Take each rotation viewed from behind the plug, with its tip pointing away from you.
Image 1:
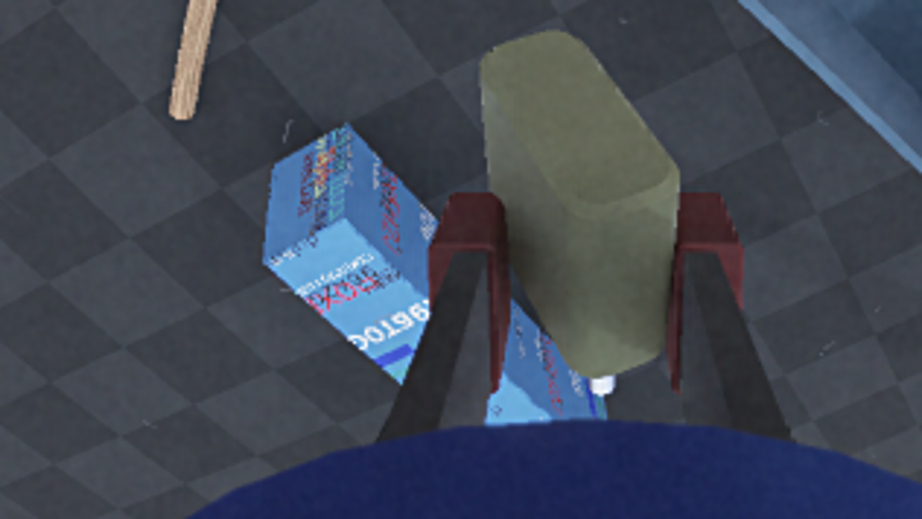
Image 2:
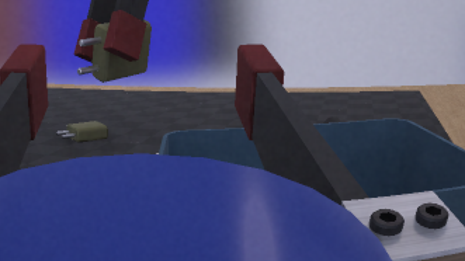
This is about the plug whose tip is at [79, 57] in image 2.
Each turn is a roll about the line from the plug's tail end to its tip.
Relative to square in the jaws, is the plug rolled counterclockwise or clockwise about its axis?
counterclockwise
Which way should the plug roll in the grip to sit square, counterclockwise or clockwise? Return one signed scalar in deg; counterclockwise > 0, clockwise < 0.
-25
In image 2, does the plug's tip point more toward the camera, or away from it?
toward
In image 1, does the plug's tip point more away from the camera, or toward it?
away
